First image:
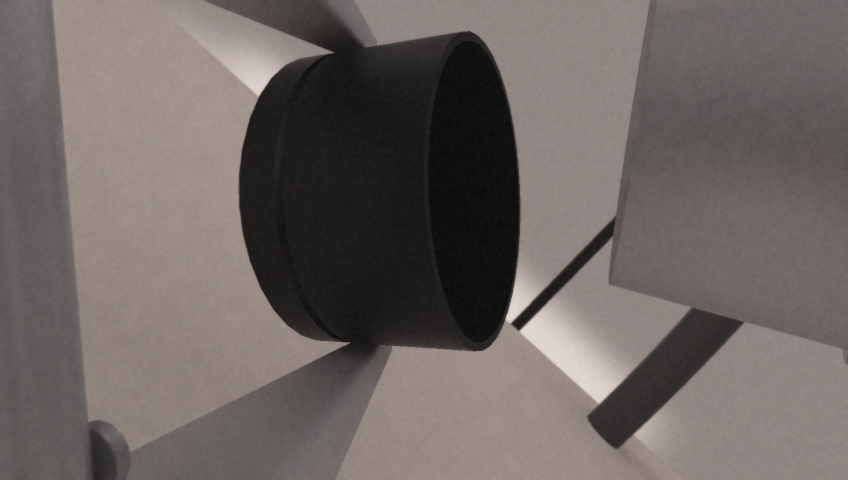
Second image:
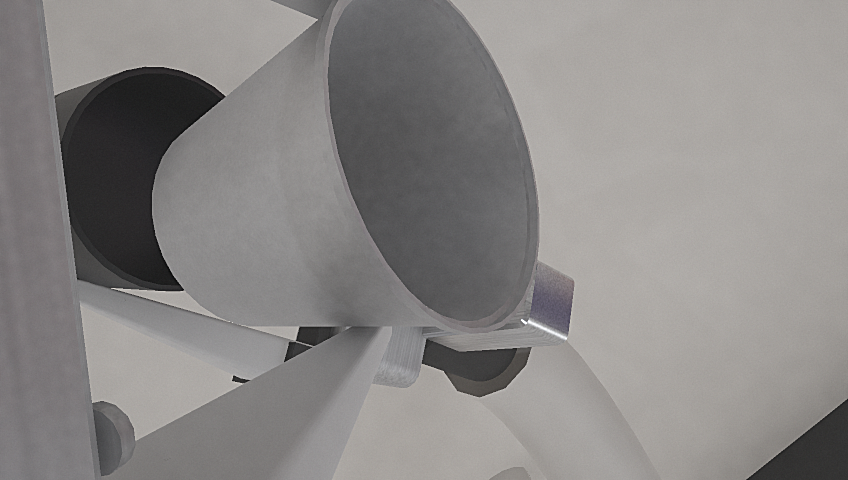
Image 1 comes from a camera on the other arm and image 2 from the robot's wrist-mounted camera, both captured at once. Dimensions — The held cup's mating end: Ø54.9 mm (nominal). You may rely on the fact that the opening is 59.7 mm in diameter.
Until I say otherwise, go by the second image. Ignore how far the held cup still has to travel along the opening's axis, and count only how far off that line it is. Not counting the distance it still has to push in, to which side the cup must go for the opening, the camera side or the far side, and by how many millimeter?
To the camera side, 1.1 mm.
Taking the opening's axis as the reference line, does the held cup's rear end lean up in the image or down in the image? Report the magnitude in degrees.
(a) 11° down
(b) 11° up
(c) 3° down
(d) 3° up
b
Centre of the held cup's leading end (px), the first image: [632, 125]
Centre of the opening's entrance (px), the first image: [484, 193]
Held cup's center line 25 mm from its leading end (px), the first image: [800, 139]
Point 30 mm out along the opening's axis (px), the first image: [642, 186]
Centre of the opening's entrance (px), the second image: [179, 180]
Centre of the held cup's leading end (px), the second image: [254, 220]
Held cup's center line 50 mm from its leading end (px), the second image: [405, 167]
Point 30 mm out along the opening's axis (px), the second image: [248, 171]
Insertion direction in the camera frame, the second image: [-0.83, 0.02, 0.56]
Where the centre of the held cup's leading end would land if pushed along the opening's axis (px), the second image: [188, 223]
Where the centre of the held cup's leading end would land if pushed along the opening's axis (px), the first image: [471, 139]
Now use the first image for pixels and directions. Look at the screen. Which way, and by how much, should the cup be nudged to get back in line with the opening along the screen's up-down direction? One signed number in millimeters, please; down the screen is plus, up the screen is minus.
+10.8 mm
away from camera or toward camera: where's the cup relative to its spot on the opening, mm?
toward camera, 6.6 mm
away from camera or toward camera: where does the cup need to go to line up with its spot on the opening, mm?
away from camera, 6.6 mm
